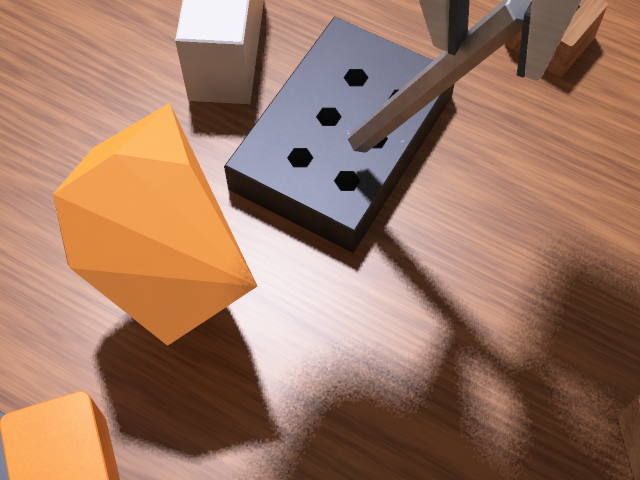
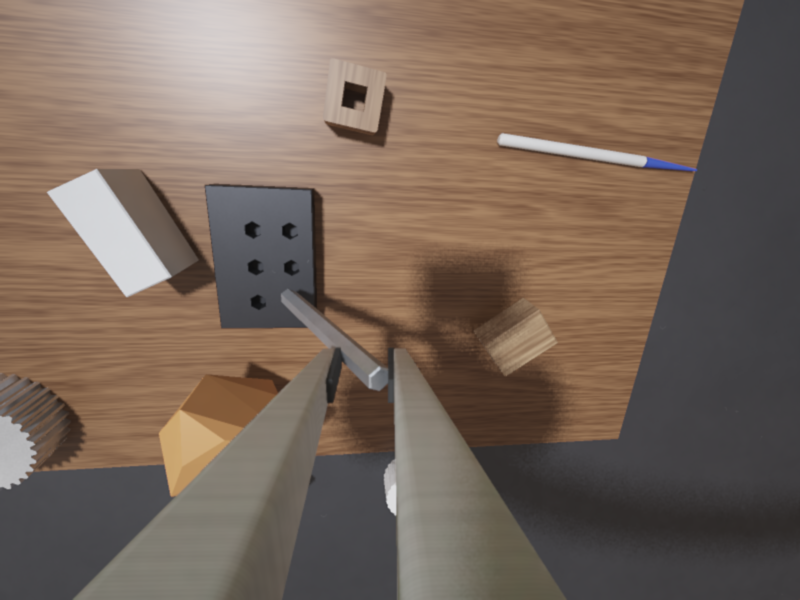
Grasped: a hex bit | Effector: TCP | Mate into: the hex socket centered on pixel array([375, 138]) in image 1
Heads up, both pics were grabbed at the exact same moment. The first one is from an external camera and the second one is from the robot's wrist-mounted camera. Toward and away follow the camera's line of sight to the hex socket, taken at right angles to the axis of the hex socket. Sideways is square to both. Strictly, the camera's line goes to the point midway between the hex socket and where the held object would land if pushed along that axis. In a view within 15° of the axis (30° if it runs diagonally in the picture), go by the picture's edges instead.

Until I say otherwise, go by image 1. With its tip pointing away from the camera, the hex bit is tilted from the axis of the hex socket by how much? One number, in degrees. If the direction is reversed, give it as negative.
10
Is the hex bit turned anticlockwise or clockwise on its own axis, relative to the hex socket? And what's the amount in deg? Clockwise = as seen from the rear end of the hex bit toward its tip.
2° anticlockwise
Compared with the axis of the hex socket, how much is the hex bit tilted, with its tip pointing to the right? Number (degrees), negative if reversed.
-23
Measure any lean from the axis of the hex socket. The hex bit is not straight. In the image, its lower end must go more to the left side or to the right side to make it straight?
right
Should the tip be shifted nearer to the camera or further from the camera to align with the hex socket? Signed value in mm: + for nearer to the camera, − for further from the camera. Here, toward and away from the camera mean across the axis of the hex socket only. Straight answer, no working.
-9
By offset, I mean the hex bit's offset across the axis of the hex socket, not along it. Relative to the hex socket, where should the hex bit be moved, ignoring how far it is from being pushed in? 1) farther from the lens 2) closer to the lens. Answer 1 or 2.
1
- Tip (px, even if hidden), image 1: [359, 141]
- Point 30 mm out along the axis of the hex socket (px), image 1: [380, 77]
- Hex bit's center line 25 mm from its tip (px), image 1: [398, 109]
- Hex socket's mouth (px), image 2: [291, 267]
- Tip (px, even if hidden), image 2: [288, 296]
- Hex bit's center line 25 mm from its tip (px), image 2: [307, 313]
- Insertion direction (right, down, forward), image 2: [-0.13, -0.33, 0.94]
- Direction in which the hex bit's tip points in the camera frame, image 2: [-0.54, -0.28, 0.79]
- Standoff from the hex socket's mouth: 12 mm
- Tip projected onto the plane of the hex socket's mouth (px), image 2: [291, 288]
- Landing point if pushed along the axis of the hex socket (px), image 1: [357, 163]
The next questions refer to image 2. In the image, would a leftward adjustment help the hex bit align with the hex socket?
Yes
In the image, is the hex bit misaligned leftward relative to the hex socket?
No
